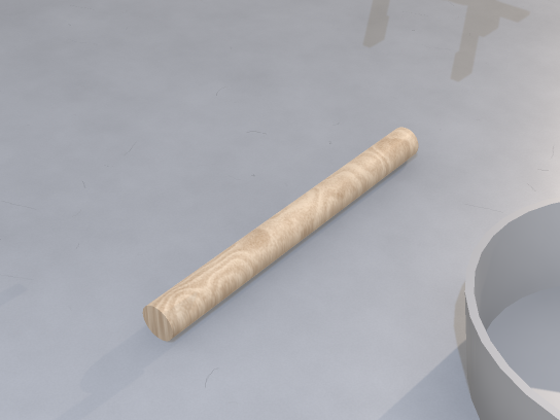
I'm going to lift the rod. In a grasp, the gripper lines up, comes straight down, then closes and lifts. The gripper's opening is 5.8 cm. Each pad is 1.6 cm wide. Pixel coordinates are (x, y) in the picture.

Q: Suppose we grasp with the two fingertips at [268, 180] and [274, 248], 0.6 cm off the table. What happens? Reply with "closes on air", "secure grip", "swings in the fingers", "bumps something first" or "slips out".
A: bumps something first
